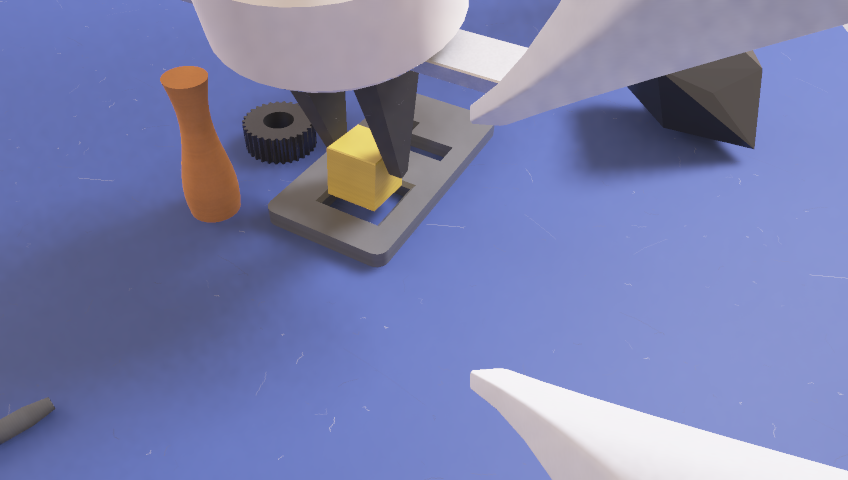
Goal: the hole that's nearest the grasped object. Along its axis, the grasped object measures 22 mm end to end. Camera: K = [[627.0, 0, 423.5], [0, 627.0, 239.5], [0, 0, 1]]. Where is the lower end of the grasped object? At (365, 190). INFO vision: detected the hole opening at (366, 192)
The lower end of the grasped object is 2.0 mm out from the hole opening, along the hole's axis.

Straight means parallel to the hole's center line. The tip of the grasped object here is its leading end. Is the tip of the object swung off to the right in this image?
No.
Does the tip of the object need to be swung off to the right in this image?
Yes.
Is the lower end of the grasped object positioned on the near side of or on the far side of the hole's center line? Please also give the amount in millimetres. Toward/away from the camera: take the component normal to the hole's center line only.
Near side, 0.6 mm
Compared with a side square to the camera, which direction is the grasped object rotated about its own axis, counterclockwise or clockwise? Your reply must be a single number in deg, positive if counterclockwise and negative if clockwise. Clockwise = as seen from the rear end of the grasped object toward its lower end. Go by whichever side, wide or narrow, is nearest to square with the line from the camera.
-32
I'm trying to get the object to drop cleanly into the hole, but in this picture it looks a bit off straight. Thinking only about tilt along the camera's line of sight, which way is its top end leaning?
Away from the camera
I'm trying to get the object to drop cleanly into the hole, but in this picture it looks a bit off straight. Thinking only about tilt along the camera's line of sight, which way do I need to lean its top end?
Toward the camera
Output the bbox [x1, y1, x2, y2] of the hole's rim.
[321, 166, 410, 222]
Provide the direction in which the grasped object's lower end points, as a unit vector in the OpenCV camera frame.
[-0.07, 0.77, 0.64]
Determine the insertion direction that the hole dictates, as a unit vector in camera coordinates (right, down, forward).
[-0.04, 0.72, 0.69]
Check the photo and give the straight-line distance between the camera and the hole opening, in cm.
26.5 cm
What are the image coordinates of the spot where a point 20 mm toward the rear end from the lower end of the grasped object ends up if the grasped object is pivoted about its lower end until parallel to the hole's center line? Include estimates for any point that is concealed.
(364, 150)
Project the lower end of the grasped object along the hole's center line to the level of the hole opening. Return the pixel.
(365, 193)
